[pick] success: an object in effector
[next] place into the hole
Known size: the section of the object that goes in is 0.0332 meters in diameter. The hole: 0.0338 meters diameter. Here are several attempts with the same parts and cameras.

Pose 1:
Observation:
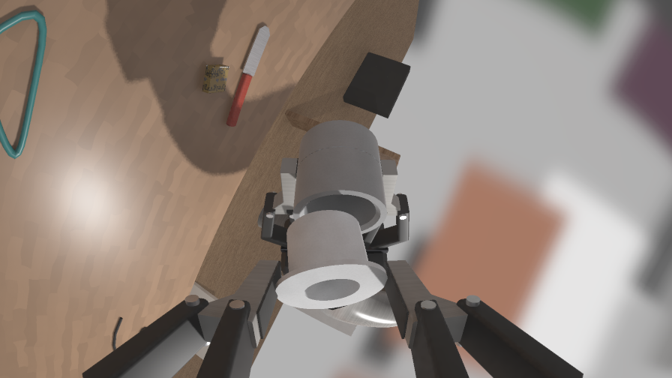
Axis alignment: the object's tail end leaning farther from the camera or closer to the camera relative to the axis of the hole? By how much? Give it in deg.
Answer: closer, 8°

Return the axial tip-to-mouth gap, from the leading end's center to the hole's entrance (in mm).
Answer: 8.4 mm

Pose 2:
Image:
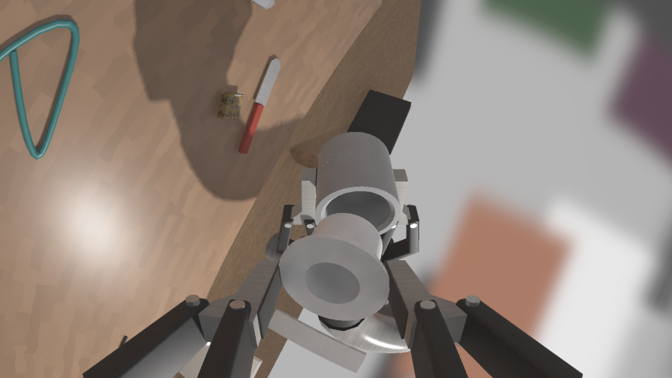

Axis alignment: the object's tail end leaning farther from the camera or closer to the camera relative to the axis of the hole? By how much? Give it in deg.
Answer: closer, 23°

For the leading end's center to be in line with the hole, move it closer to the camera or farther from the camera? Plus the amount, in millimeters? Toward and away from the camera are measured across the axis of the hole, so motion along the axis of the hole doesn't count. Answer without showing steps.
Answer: farther, 0.6 mm

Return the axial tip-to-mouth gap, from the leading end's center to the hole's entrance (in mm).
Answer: 16.2 mm

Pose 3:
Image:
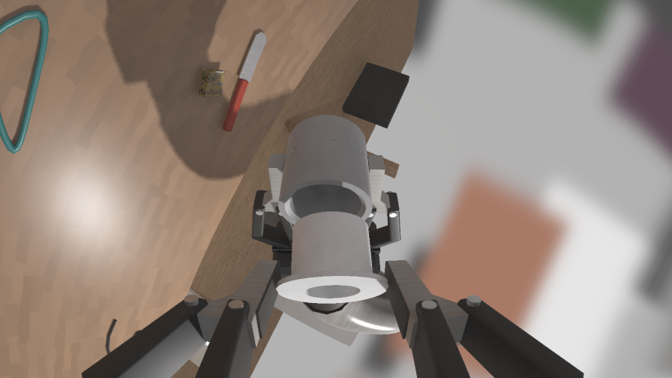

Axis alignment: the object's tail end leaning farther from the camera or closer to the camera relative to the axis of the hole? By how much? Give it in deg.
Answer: farther, 2°

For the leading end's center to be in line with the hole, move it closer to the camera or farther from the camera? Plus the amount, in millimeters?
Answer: 0.0 mm

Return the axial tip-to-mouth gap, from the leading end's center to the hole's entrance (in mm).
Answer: 11.1 mm

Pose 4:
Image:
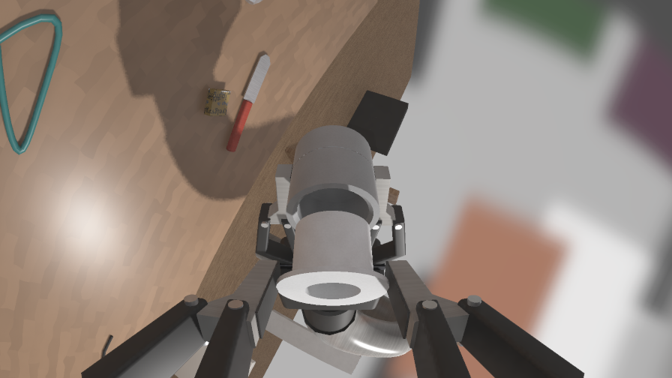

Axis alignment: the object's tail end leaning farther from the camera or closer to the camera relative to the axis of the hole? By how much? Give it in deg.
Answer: farther, 5°

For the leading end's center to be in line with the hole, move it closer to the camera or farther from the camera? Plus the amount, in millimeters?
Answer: closer, 0.2 mm

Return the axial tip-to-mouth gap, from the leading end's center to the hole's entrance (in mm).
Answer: 8.6 mm

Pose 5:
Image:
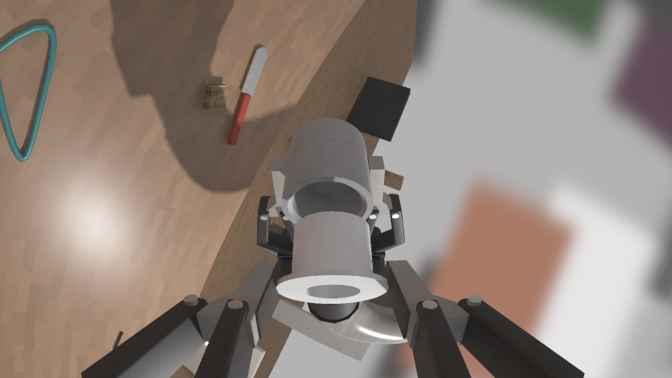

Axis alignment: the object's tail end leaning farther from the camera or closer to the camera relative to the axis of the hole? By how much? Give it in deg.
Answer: farther, 5°

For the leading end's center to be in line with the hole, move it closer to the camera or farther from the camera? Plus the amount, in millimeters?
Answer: farther, 0.8 mm

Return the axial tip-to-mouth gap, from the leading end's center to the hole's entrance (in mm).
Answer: 13.2 mm

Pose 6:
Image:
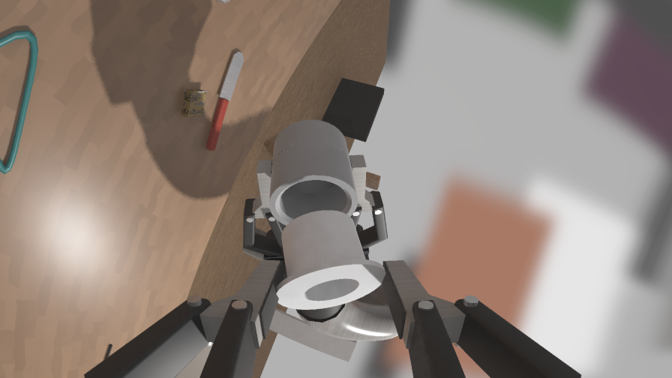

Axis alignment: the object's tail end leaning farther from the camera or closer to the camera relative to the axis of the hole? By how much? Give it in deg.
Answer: 0°

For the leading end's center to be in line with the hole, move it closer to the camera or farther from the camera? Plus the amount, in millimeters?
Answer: farther, 2.1 mm

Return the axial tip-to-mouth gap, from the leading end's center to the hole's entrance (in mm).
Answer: 17.1 mm

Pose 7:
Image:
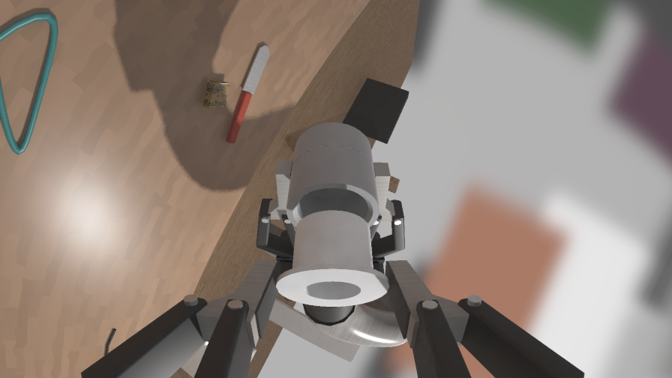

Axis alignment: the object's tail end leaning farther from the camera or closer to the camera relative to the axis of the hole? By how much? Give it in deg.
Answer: 0°

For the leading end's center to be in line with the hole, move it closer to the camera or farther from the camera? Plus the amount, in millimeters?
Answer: 0.0 mm

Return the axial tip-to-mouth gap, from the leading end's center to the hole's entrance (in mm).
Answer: 9.8 mm

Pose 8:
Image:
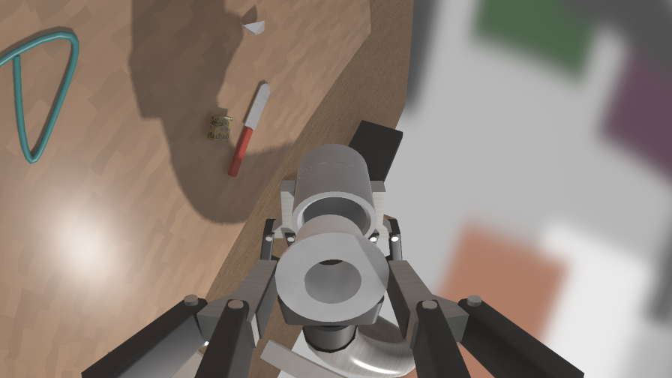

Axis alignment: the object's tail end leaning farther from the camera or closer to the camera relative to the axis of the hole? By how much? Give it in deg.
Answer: closer, 21°

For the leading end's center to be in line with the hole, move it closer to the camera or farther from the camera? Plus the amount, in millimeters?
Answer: 0.0 mm

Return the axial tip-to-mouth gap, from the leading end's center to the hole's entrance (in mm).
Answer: 14.2 mm
